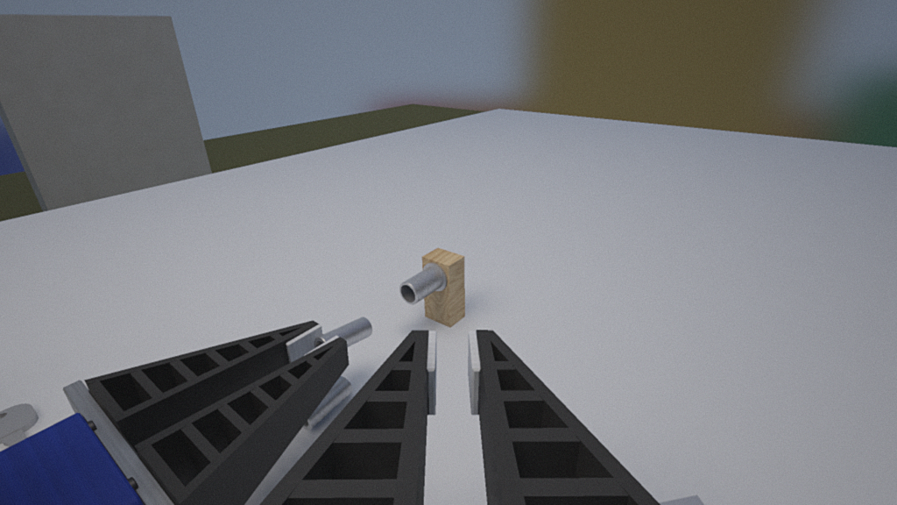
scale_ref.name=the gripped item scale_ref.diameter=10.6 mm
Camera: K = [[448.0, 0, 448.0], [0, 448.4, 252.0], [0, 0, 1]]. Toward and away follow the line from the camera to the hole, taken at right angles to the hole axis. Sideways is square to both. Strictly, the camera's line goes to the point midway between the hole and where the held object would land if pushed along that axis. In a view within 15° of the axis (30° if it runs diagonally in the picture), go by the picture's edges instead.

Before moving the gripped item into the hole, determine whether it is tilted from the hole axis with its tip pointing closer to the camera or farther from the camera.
Farther

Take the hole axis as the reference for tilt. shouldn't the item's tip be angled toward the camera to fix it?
yes

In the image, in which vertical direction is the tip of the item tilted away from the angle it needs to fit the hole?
Down

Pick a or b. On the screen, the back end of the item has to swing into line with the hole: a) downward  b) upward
a

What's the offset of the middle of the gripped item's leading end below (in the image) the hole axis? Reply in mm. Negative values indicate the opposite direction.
+3

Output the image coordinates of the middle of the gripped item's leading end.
(365,326)

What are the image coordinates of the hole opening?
(407,293)

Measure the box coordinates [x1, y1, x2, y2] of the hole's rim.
[400, 284, 415, 302]

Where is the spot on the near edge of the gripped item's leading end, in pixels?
(370,323)

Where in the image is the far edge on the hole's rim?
(402,297)

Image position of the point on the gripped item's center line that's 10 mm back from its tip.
(350,334)

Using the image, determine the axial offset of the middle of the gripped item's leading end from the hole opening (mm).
35
